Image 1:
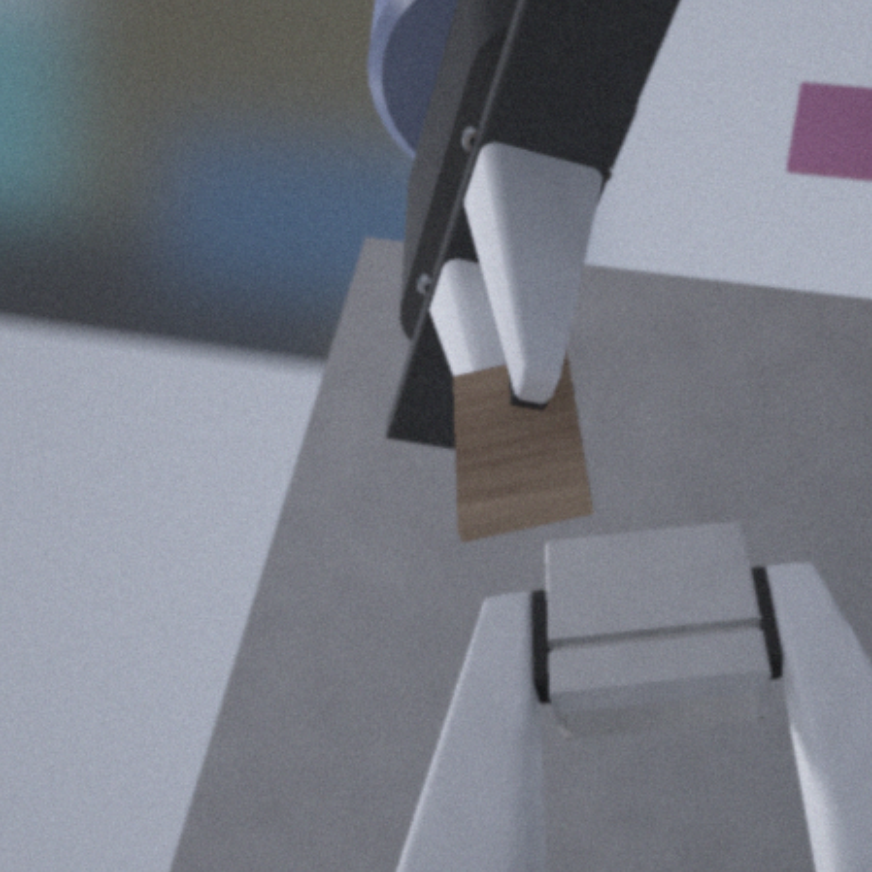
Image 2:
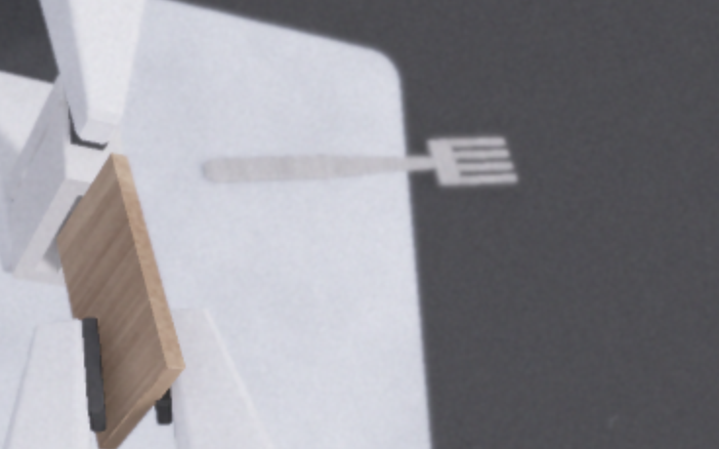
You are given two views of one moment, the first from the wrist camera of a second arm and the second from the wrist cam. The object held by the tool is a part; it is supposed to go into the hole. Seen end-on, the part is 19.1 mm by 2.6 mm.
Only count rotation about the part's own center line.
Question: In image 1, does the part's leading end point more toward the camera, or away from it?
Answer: toward
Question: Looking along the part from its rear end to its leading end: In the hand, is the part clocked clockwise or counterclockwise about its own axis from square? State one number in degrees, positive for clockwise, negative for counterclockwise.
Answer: +30
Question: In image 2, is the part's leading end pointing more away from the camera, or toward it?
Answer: away
